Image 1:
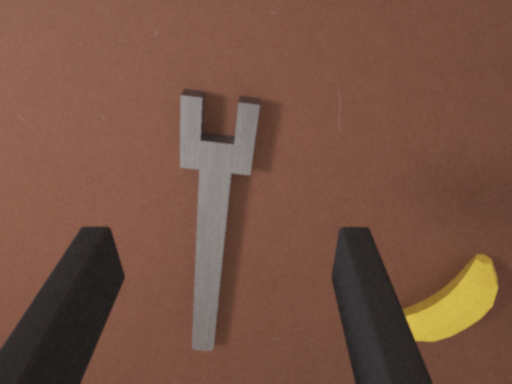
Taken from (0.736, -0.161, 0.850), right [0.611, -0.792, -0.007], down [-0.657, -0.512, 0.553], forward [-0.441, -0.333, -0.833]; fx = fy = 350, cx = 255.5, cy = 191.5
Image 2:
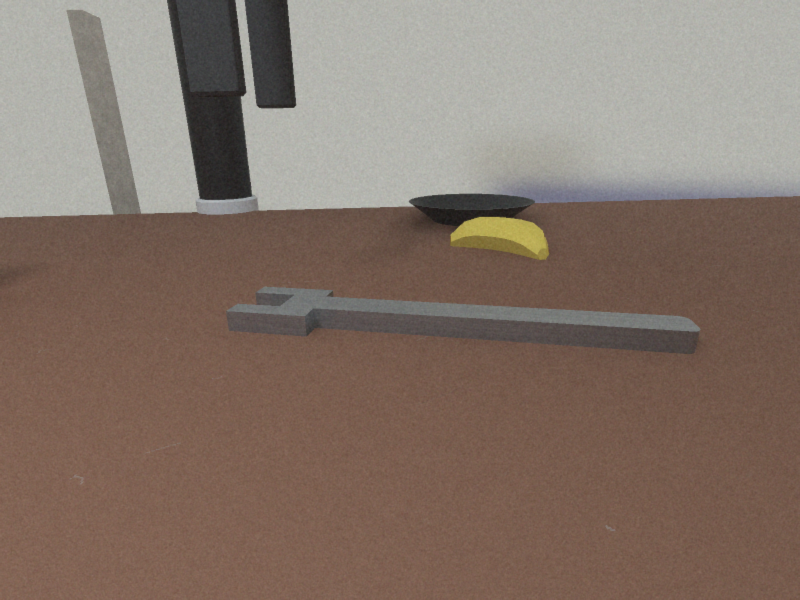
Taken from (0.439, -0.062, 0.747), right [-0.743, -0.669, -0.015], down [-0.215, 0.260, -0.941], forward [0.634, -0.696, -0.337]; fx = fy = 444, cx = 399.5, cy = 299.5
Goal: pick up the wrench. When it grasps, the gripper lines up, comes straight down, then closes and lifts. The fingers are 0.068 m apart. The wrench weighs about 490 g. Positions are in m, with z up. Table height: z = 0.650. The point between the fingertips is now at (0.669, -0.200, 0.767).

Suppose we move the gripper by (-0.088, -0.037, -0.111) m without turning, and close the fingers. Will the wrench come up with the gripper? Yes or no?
Yes

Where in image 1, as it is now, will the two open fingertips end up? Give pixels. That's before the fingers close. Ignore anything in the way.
(164, 238) and (257, 238)

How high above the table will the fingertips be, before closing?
0.006 m
